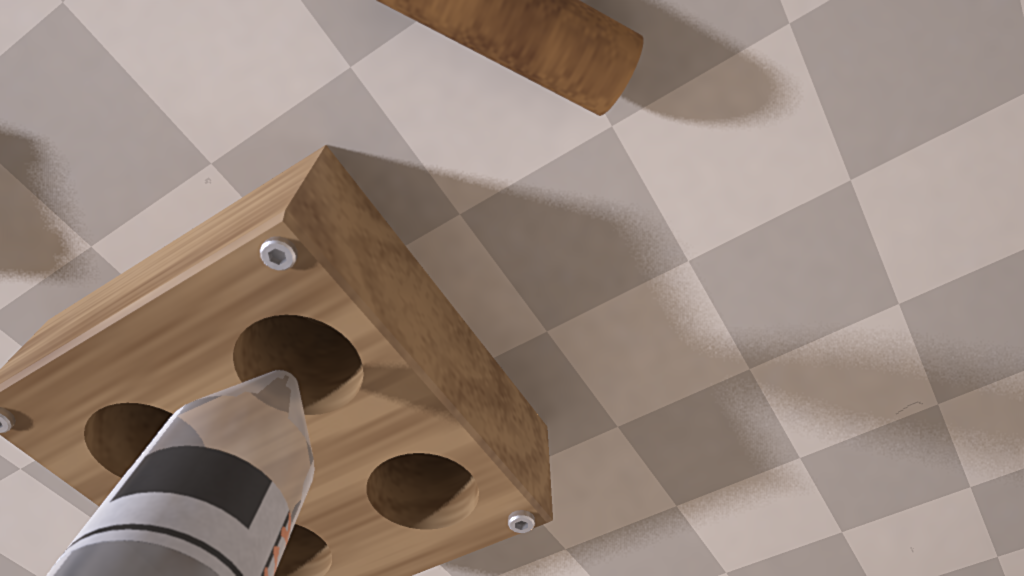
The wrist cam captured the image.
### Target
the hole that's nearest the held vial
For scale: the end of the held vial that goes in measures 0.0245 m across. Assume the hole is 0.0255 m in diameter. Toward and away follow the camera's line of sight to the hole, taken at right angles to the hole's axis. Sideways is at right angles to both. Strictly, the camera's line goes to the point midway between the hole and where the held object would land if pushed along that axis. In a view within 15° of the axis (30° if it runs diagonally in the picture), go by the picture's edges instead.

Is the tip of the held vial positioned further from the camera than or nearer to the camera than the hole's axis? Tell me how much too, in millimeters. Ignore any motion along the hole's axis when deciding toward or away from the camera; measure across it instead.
0.3 mm nearer
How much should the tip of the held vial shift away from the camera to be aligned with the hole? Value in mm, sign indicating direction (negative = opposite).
0.3
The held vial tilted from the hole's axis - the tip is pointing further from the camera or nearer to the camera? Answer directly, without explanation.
further
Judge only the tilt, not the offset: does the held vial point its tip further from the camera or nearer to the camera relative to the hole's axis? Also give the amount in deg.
6.4° further
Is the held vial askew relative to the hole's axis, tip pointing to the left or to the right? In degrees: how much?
4.2° right
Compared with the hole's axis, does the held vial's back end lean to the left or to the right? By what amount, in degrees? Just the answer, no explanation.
4.2° left
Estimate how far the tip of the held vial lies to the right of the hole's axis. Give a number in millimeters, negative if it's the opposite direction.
-1.7
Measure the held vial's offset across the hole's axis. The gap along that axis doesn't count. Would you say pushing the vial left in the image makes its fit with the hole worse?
Yes
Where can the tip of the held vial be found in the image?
(281, 384)
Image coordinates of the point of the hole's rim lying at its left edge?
(235, 344)
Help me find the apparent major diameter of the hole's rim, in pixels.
132
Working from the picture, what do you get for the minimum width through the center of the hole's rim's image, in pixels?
97
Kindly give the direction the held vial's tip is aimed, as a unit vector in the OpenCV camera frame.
[0.02, -0.42, 0.91]
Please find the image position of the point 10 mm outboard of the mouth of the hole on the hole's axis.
(284, 401)
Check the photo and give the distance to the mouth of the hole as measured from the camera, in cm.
14.3 cm
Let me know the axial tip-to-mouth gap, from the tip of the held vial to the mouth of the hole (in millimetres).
6.2
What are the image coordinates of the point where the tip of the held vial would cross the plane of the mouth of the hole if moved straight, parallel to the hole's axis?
(290, 363)
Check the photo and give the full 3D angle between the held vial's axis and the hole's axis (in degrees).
7.7
